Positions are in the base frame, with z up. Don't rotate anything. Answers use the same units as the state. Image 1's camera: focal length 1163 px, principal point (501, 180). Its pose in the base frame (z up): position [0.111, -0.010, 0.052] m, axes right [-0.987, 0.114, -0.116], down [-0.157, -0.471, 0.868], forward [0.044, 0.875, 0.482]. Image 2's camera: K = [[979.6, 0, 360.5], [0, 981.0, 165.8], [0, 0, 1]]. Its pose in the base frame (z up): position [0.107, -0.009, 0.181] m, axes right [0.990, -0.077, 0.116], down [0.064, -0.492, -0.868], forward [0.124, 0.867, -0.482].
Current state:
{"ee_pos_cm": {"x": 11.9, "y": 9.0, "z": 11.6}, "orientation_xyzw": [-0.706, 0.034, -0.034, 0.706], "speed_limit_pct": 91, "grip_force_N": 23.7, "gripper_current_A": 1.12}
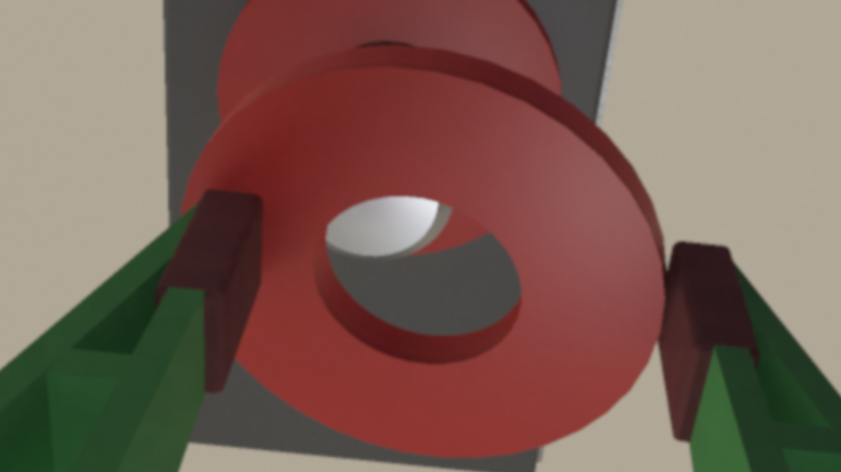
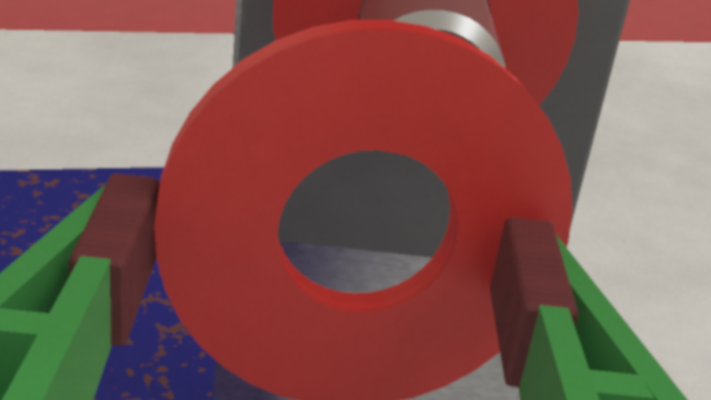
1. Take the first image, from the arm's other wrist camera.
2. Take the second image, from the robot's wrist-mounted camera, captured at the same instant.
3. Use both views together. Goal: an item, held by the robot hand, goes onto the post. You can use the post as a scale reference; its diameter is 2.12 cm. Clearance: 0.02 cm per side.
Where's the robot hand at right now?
{"x": 11.9, "y": 9.0, "z": 11.6}
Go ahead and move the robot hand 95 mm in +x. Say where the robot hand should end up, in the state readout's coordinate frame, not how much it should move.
{"x": 21.4, "y": 9.0, "z": 11.6}
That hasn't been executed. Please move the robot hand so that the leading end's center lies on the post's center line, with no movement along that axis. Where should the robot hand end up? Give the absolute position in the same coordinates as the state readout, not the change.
{"x": 12.7, "y": 8.9, "z": 12.4}
